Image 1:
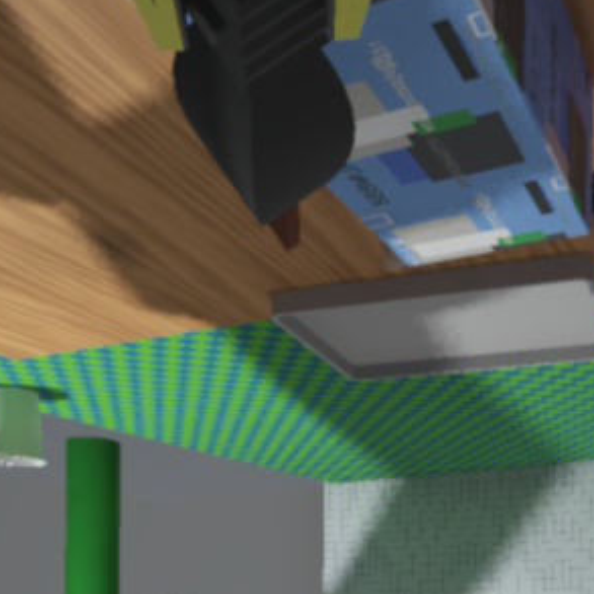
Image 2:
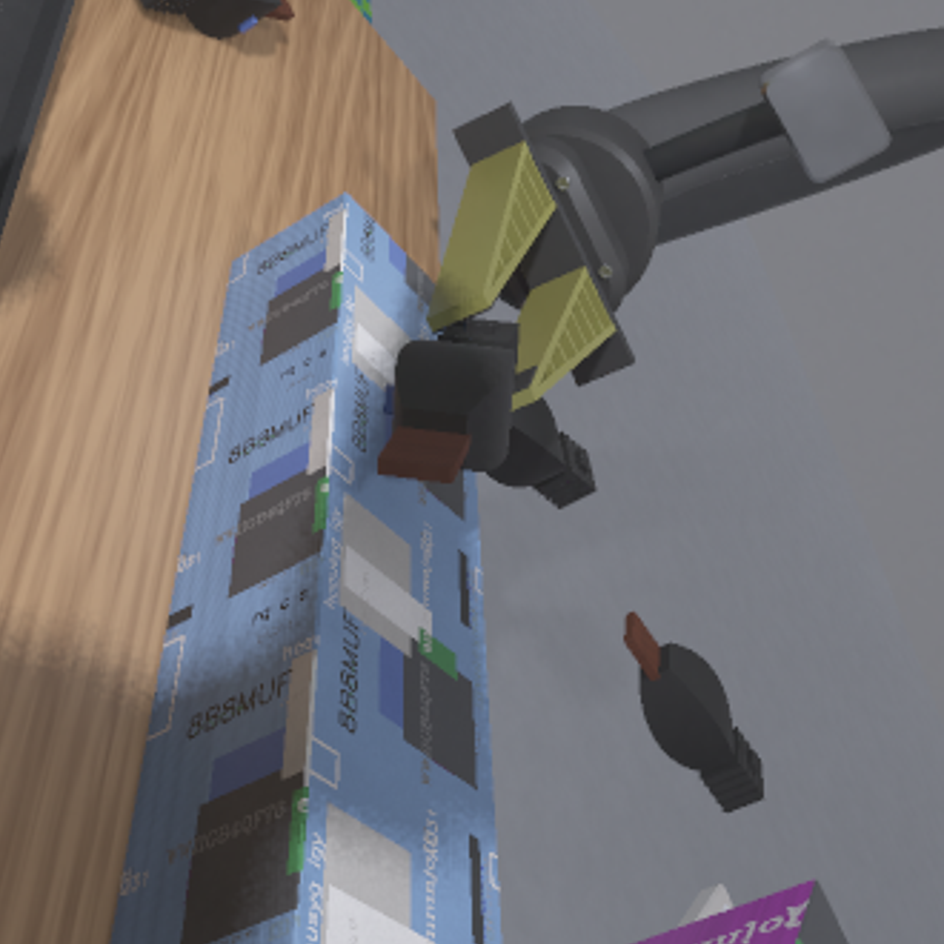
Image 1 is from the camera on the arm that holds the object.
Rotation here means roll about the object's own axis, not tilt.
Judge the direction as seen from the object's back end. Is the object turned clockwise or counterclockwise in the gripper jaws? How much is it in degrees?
counterclockwise, 30°

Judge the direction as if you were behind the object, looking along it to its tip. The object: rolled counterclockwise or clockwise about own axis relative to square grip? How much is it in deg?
counterclockwise, 30°
